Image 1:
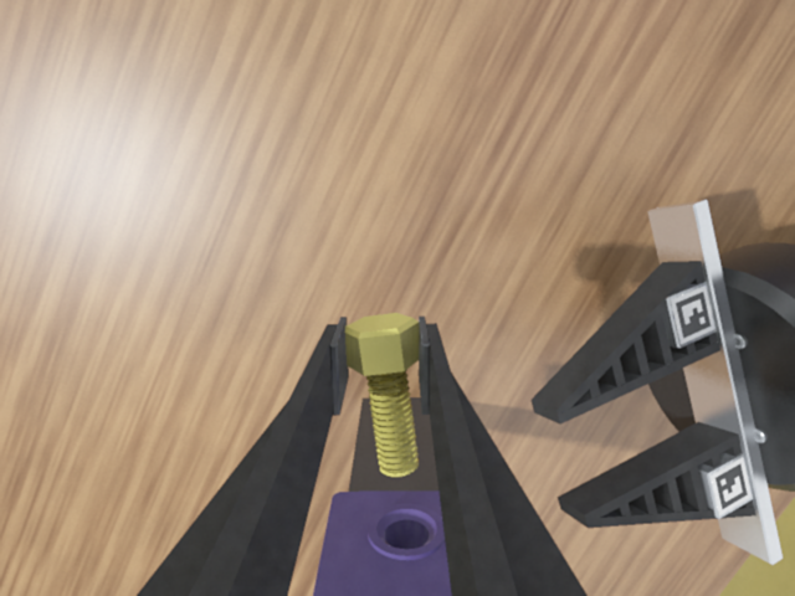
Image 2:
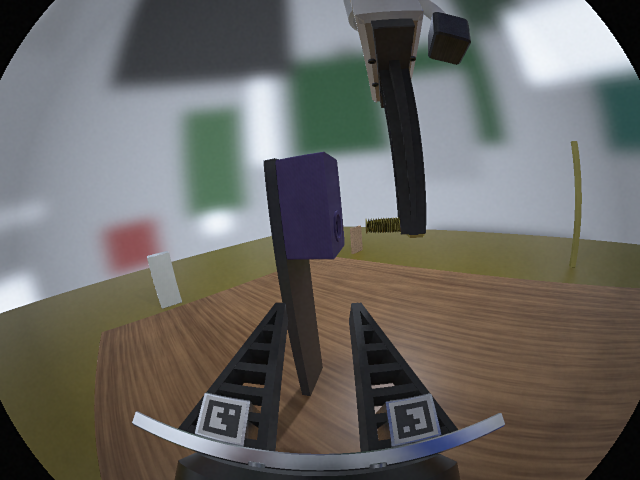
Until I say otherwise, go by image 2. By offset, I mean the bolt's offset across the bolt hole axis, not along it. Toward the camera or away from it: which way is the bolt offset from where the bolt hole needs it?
Away
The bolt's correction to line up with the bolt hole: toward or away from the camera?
Toward
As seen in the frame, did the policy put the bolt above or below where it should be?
Below
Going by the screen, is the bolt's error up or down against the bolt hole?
The error is down on the screen.
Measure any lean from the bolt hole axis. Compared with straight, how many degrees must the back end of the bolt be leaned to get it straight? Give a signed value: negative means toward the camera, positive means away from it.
-7°
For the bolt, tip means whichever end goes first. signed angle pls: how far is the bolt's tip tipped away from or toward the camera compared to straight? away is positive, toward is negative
-7°
